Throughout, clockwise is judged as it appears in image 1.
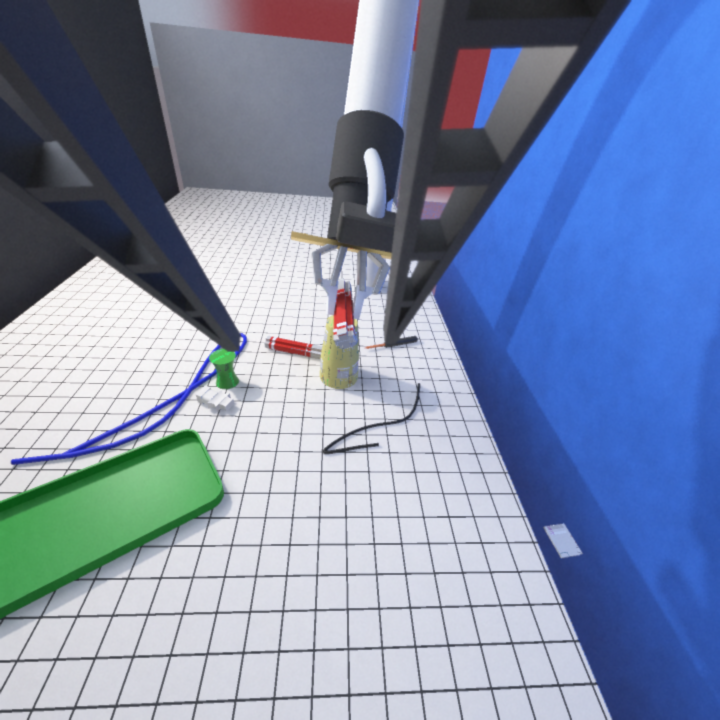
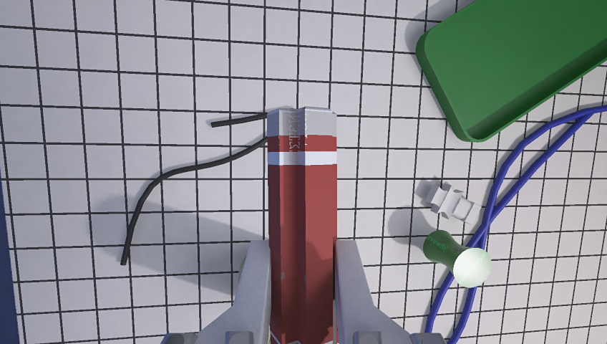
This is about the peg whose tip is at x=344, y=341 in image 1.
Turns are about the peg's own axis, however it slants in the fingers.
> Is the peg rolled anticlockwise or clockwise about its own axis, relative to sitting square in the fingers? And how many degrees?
Anticlockwise, 29°
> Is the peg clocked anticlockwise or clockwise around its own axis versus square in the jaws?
Anticlockwise
